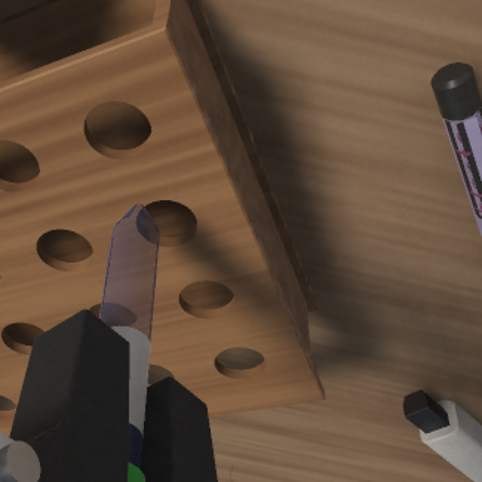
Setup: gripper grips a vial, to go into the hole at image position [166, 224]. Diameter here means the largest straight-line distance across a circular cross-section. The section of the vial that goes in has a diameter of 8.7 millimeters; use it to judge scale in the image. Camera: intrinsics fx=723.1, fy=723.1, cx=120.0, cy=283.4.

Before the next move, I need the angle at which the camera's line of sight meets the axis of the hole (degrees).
41.4°
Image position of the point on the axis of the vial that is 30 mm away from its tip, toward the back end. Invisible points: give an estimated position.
(124, 326)
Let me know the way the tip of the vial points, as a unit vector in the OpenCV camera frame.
[0.09, -0.71, 0.70]
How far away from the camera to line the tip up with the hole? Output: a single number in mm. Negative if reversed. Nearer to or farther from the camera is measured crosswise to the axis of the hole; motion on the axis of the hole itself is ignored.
6.5
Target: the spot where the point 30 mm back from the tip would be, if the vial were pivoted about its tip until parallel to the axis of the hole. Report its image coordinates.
(120, 327)
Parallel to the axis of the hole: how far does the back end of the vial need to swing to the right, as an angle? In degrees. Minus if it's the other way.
-1.4
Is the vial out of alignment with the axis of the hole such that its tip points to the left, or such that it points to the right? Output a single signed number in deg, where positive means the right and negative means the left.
-1.4
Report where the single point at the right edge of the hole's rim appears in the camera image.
(197, 228)
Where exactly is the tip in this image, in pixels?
(139, 207)
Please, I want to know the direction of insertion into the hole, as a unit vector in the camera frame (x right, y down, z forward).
[0.12, -0.72, 0.69]
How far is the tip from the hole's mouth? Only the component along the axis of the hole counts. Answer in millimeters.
3.8 mm
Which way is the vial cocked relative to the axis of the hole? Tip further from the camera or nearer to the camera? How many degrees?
further, 0.6°
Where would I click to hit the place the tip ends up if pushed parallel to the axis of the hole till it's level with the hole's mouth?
(141, 195)
